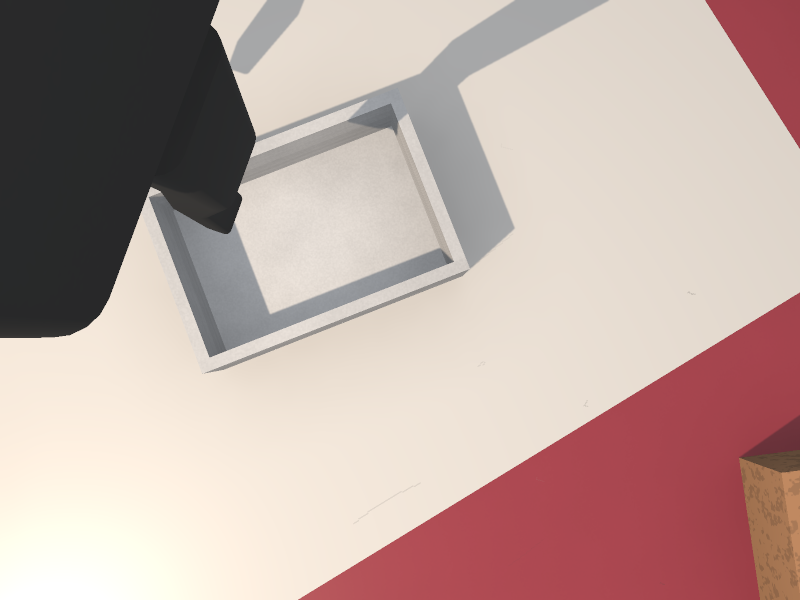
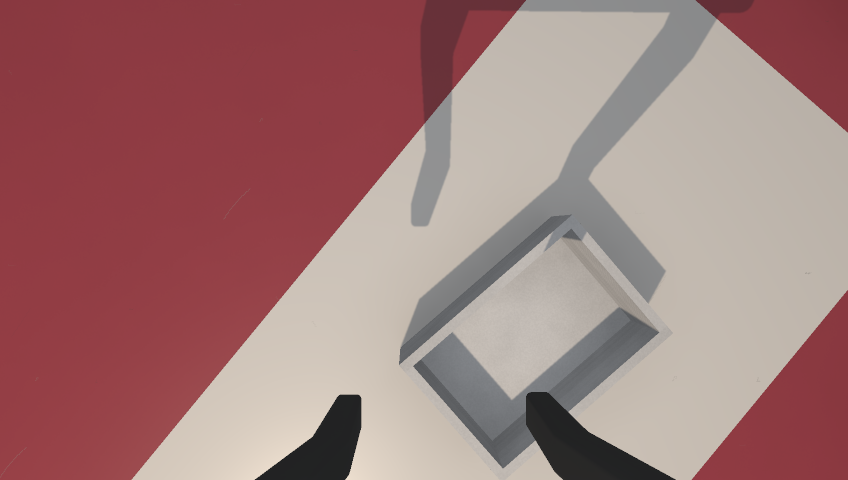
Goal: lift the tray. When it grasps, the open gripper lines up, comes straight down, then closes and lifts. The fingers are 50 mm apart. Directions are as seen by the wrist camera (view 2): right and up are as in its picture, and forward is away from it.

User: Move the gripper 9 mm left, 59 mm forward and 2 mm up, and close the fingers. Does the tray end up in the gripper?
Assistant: Yes.
